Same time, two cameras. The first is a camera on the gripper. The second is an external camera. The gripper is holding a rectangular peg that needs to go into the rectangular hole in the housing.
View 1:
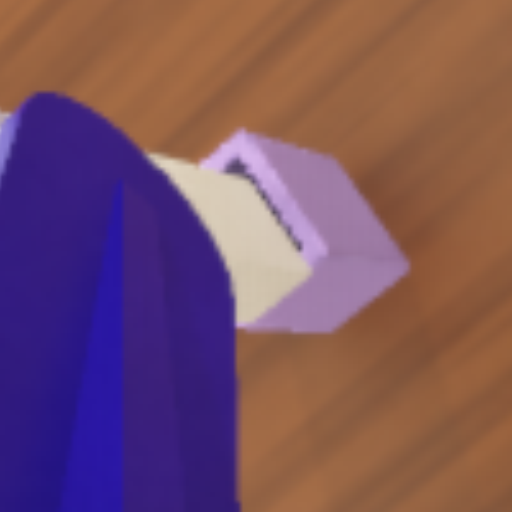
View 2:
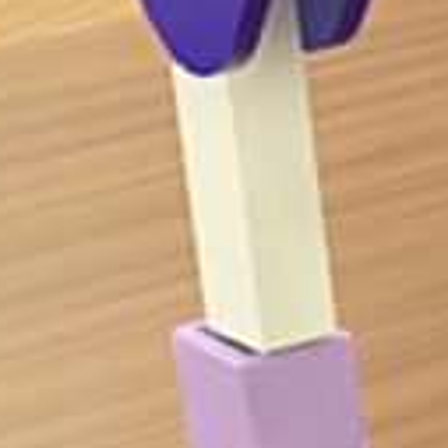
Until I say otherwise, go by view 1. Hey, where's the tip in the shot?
[249, 251]

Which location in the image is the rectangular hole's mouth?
[238, 229]

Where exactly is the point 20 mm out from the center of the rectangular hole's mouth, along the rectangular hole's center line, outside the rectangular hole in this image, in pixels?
[113, 207]

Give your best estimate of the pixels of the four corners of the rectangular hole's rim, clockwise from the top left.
[176, 208], [237, 155], [302, 250], [238, 303]

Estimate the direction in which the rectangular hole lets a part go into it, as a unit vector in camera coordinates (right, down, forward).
[0.46, 0.06, 0.89]

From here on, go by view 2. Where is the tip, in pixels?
[272, 329]

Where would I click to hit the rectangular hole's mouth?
[260, 330]

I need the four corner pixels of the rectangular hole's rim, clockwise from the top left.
[194, 327], [269, 306], [326, 332], [249, 354]

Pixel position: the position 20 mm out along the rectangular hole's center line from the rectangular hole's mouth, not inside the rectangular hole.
[224, 96]

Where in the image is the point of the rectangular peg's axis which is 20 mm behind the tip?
[240, 93]

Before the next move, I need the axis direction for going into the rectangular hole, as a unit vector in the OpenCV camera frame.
[0.08, 0.91, 0.41]

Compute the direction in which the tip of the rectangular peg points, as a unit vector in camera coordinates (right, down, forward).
[0.06, 0.91, 0.40]

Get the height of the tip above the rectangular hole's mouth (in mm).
0.6 mm

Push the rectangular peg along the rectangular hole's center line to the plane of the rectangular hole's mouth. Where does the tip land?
[273, 336]

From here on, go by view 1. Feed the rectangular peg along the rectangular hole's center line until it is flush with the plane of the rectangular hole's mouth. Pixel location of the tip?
[253, 251]

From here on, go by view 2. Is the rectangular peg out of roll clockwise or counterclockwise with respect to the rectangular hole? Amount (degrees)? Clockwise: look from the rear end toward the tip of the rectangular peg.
counterclockwise, 0.5 degrees

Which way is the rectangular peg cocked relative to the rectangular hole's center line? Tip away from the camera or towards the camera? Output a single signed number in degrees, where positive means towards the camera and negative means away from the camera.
0.4

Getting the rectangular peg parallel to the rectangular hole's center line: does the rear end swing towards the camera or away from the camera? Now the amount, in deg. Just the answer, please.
towards, 0.4 degrees

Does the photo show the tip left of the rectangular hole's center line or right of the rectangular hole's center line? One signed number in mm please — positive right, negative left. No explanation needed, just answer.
1.0

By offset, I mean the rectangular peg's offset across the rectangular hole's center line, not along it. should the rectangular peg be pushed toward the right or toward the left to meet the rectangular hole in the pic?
toward the left

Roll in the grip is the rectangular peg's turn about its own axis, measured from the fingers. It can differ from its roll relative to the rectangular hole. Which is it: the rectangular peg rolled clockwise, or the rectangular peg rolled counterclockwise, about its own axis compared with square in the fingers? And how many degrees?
0.0 degrees

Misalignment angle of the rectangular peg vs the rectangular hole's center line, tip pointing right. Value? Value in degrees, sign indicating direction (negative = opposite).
-1.0
